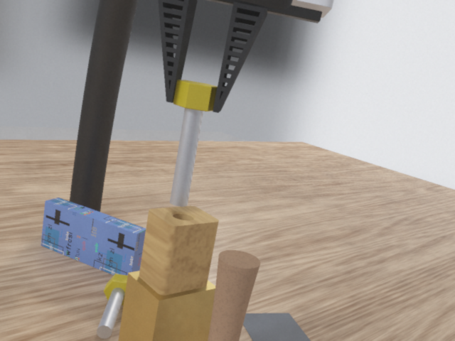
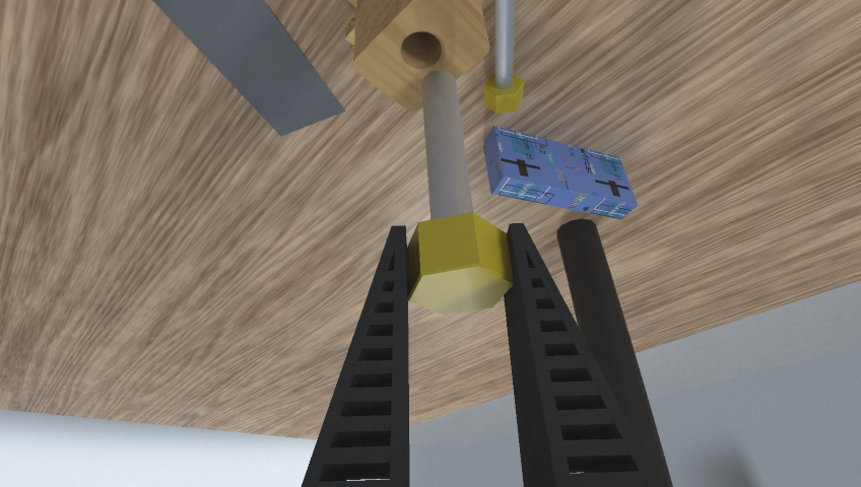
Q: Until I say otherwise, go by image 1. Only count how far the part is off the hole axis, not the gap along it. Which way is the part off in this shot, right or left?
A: It's off to the left.
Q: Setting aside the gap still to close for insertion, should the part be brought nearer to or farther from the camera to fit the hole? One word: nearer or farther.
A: nearer
